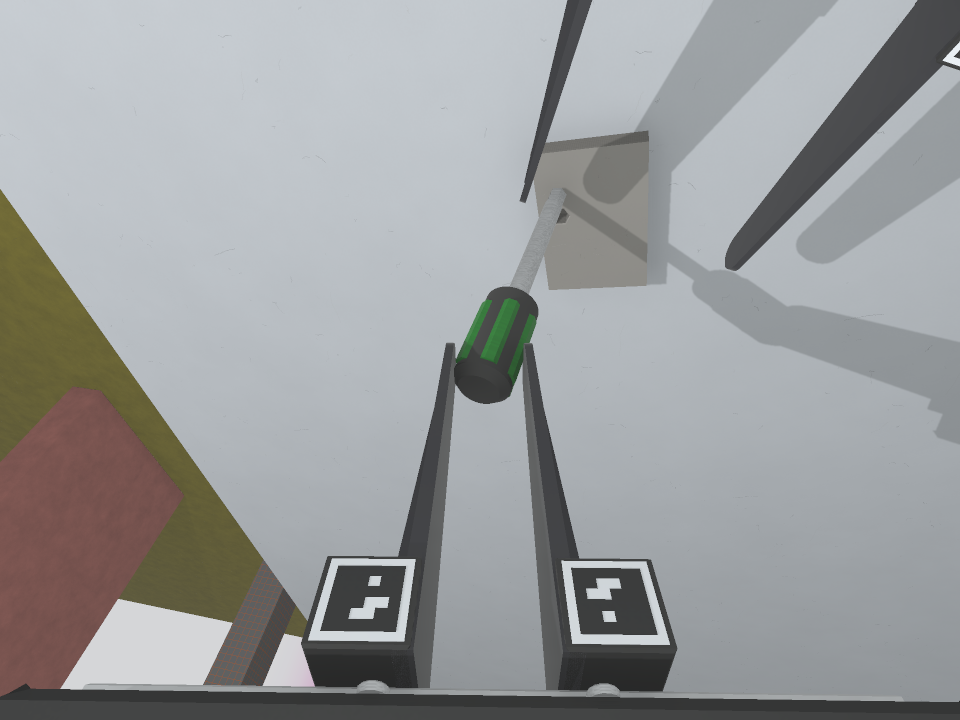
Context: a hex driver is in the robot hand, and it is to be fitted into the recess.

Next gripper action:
Swing the hex driver's back end 7.0° right and 4.2° closer to the camera, pivoting on its tip. Shift the hex driver 2.6 mm right and 12.0 mm farther from the camera. Then guide it straight in.
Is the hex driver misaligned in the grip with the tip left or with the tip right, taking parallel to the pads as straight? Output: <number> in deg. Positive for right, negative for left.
17.2
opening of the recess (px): (560, 216)
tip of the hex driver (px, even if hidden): (558, 194)
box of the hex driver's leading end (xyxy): [551, 188, 565, 200]
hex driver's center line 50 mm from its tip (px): (531, 260)
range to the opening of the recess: 26.8 cm
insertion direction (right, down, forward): [0.19, -0.71, 0.68]
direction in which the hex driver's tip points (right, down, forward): [0.31, -0.73, 0.61]
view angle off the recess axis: 30.6°
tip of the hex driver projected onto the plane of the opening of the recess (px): (558, 193)
